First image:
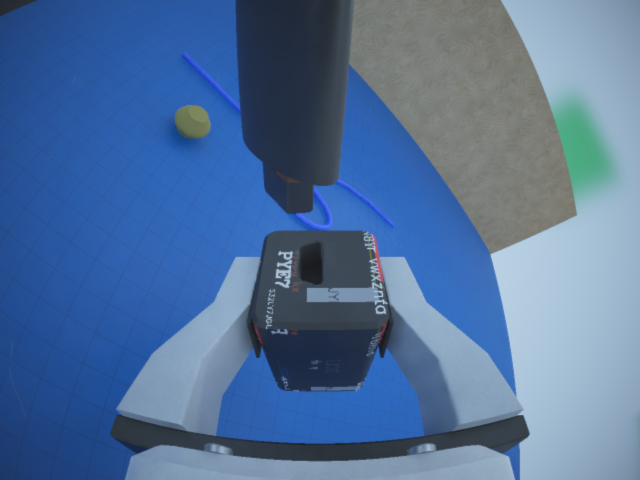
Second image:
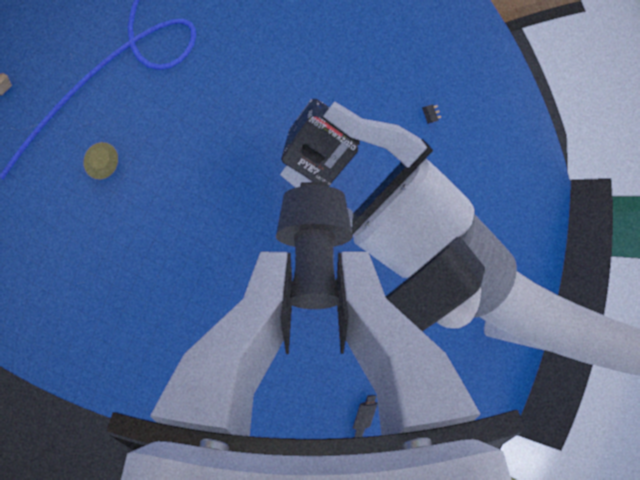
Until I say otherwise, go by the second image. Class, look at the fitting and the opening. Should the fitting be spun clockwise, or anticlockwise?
clockwise

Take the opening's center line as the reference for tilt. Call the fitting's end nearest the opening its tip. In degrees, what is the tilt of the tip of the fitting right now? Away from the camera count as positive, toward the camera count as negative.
+3°

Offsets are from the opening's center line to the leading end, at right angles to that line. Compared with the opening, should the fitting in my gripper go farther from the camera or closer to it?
It should go closer to the camera.

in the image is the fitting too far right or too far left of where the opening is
too far right
